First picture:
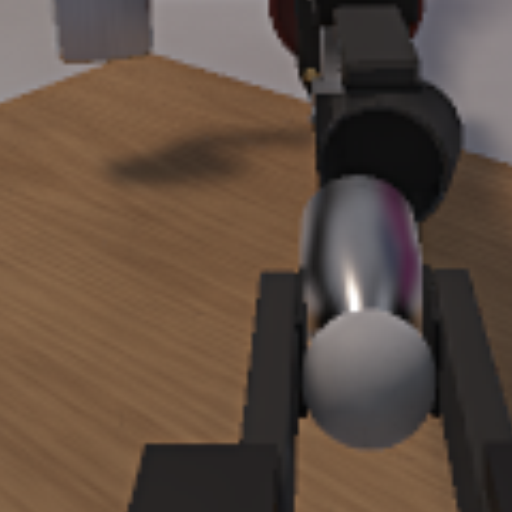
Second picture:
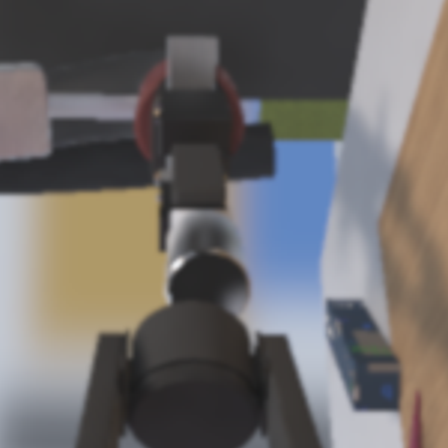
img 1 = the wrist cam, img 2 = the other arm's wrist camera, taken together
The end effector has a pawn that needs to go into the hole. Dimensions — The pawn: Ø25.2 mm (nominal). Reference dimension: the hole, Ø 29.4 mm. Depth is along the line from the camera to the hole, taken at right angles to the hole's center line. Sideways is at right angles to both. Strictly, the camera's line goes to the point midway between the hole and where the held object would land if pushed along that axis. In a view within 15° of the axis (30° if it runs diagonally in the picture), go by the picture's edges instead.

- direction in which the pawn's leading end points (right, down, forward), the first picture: [0.03, -0.31, 0.95]
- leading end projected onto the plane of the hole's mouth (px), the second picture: (211, 342)
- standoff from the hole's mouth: 21.9 mm

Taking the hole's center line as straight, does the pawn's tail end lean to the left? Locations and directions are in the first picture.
no

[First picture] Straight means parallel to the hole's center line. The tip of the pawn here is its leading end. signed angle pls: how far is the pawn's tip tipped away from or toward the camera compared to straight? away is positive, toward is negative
+6°

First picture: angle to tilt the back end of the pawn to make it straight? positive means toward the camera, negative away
-6°
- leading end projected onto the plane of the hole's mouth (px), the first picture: (376, 189)
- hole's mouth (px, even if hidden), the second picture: (191, 346)
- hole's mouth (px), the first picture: (381, 168)
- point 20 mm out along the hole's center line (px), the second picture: (190, 297)
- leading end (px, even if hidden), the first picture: (357, 227)
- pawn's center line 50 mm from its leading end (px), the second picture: (202, 228)
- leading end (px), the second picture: (208, 290)
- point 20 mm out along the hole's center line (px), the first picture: (364, 202)

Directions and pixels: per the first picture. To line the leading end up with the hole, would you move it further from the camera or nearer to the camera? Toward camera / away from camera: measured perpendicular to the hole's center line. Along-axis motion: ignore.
nearer

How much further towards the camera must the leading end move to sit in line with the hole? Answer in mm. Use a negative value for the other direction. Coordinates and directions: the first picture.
5.5

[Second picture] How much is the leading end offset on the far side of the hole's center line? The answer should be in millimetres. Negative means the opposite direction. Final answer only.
-0.9

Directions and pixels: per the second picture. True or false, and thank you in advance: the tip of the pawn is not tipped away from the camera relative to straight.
True
